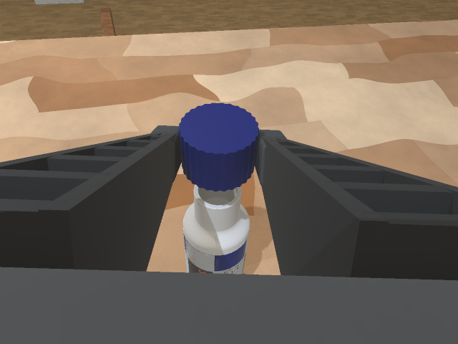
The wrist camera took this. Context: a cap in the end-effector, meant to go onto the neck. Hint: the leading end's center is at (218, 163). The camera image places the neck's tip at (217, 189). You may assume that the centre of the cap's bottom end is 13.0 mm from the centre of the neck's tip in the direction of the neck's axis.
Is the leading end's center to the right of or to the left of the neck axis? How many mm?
left, 0.1 mm
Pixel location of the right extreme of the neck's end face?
(241, 190)
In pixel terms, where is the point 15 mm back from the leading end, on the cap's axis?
(219, 131)
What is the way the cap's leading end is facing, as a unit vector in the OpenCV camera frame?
[-0.04, 0.69, 0.73]
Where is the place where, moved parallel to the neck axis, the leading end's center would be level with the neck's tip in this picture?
(217, 187)
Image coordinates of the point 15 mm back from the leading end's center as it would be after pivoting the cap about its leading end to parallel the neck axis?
(219, 131)
